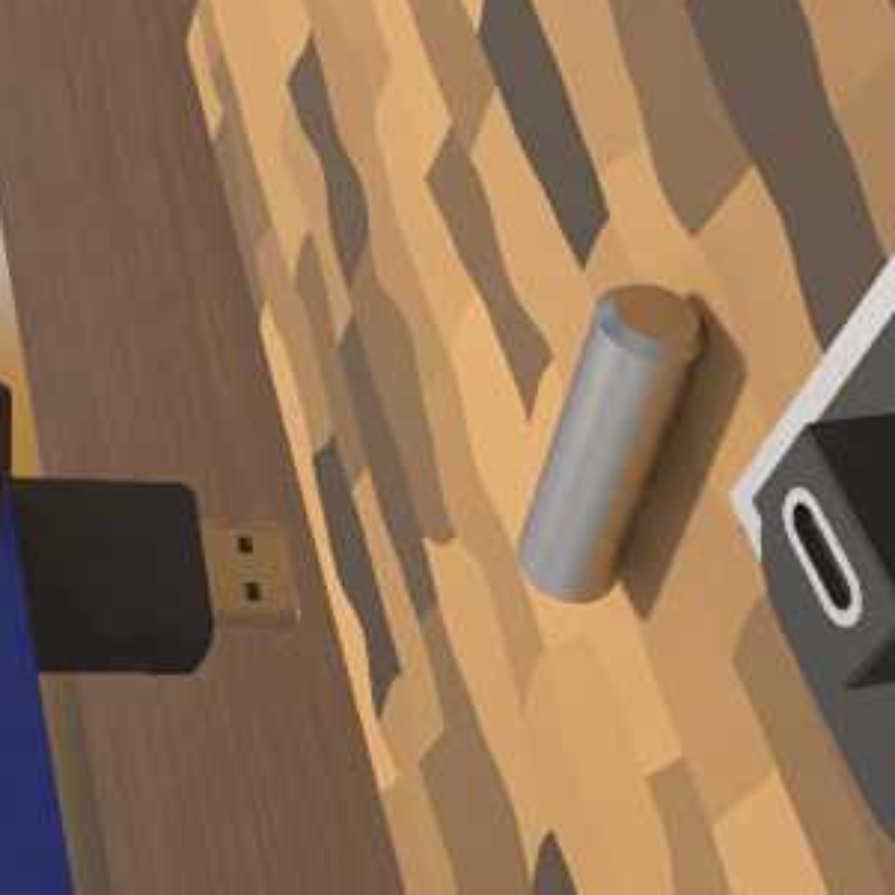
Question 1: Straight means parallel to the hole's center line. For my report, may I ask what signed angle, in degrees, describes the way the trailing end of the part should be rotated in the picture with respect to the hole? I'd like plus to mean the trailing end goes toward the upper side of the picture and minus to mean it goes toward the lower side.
-8°

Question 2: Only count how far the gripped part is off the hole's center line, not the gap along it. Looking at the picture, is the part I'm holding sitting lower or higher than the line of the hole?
higher

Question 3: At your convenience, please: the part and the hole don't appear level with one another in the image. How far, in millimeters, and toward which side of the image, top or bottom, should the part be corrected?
Toward the bottom, 3.6 mm

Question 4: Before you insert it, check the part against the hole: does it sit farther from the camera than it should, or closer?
Farther

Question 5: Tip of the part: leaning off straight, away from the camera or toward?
Away

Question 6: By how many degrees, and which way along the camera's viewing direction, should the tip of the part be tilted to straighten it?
3° toward the camera

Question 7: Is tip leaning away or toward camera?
away
